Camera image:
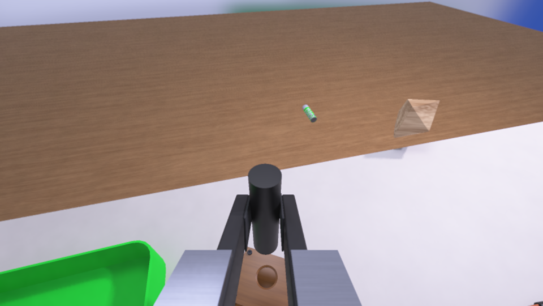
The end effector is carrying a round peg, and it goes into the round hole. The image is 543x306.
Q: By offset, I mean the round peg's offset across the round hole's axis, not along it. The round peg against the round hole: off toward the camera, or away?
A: away

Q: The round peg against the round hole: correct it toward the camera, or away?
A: toward the camera

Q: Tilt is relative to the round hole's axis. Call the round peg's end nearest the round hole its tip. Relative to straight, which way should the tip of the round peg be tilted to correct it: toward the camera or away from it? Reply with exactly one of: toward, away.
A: away

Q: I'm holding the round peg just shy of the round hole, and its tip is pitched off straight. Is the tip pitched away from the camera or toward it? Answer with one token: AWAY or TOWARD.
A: TOWARD

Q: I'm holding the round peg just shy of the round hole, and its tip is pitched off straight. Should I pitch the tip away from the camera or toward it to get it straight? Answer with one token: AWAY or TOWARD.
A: AWAY
